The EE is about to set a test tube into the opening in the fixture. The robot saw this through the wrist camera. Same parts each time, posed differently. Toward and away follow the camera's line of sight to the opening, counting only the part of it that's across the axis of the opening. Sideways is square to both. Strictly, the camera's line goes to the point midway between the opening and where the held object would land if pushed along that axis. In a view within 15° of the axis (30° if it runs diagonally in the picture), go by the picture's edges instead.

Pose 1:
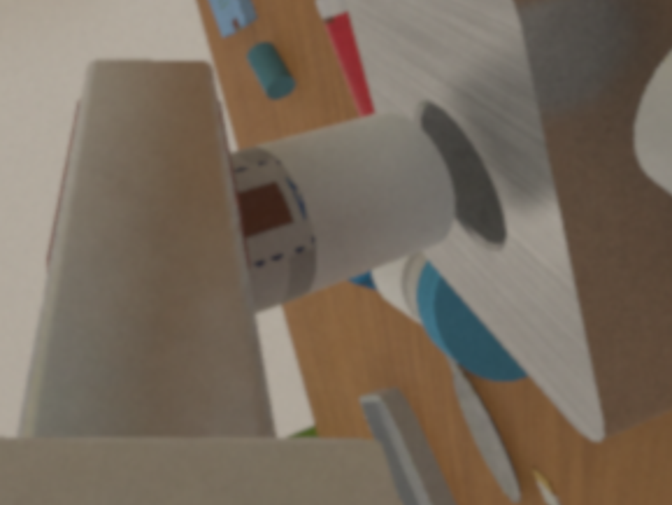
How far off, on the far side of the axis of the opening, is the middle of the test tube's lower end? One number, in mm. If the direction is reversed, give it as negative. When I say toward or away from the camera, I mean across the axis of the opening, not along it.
3

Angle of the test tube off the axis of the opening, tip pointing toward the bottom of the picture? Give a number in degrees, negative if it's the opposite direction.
2.4

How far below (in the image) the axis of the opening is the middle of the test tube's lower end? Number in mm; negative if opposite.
-3

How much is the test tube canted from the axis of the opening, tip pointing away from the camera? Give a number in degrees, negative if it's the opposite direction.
21.8
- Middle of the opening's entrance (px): (456, 173)

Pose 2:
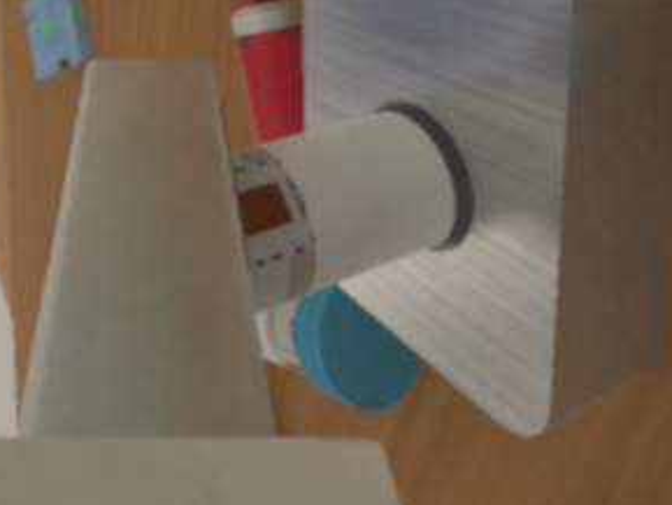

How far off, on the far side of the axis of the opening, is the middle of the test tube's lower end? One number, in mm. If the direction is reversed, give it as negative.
0

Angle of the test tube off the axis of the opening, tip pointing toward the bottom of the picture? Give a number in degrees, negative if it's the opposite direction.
0.0

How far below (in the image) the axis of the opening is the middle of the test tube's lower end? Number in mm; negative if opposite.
0

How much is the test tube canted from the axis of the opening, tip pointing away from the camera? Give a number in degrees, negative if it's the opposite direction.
0.0
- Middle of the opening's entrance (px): (414, 174)

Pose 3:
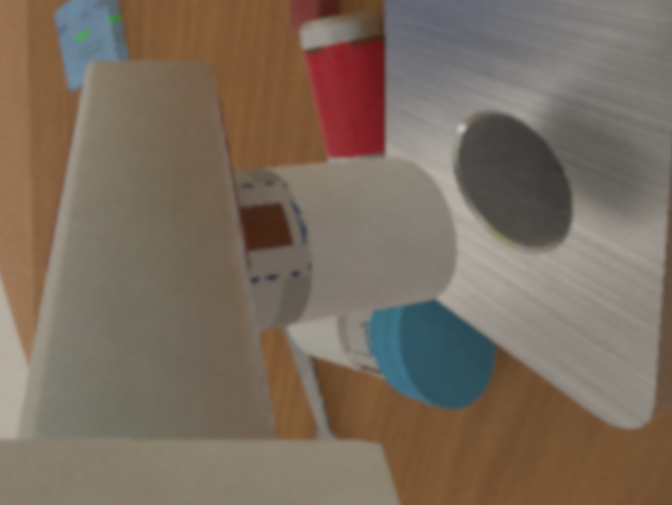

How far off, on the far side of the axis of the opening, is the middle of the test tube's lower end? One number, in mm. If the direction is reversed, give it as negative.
2

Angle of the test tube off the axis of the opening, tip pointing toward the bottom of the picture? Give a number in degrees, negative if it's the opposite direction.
8.8

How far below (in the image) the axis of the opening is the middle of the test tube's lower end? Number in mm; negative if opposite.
2
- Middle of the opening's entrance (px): (507, 180)

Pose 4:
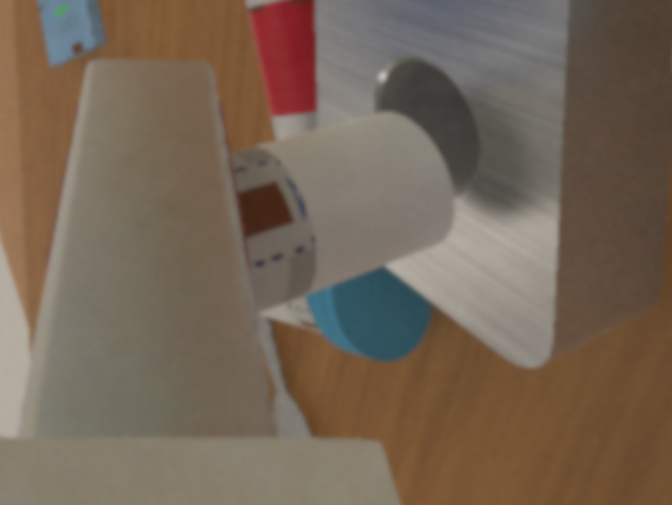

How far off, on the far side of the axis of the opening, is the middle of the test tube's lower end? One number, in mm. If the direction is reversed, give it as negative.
-1

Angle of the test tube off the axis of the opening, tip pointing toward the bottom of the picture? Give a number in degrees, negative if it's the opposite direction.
0.3

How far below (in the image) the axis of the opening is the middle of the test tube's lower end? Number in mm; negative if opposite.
8

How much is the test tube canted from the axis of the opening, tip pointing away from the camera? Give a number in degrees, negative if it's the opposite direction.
0.9
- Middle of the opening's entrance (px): (422, 126)

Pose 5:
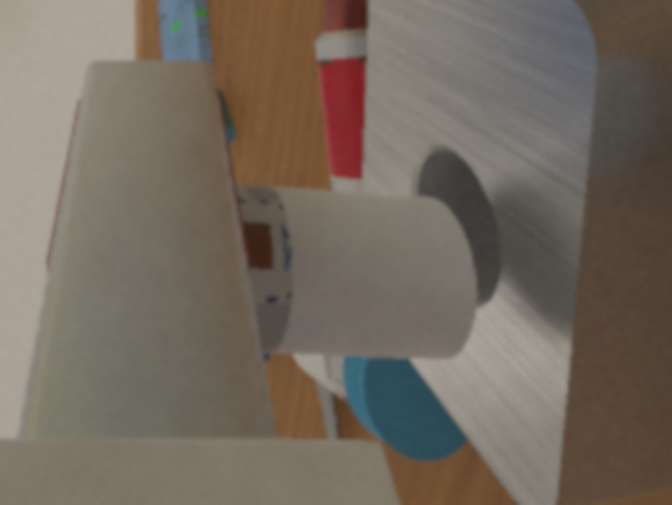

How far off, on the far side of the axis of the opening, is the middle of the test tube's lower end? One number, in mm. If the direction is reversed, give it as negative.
-6

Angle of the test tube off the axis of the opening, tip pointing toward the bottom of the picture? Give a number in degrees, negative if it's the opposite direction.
9.3

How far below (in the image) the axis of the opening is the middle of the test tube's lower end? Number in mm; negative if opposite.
8
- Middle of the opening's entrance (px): (451, 223)

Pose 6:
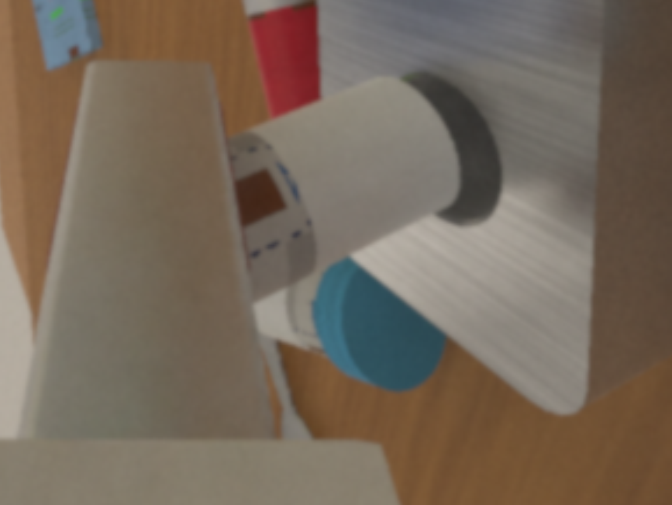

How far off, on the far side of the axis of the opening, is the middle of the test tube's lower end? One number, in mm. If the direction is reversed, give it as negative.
1

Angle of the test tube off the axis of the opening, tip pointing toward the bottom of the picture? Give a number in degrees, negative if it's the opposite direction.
-4.9

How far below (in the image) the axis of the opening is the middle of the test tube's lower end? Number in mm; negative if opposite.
-3

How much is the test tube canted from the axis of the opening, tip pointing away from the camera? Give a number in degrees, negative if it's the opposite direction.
-5.1
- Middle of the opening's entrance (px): (437, 148)

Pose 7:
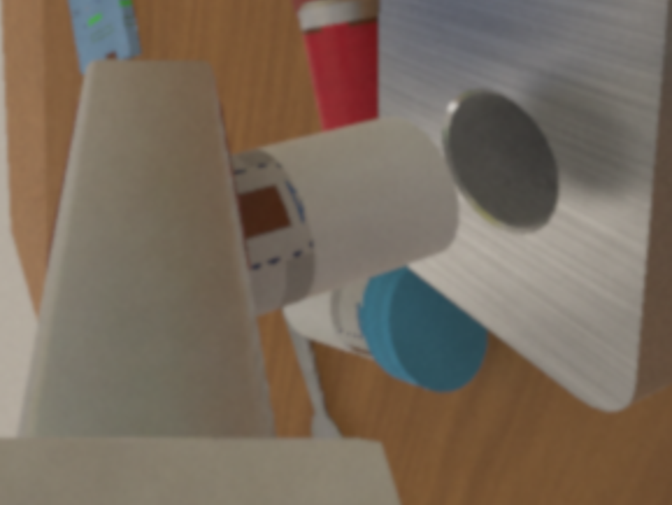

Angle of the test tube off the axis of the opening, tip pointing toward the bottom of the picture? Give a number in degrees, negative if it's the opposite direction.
0.0

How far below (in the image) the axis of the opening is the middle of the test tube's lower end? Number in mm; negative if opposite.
0

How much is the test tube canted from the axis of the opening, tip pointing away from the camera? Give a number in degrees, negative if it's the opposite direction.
0.0
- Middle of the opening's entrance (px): (495, 160)
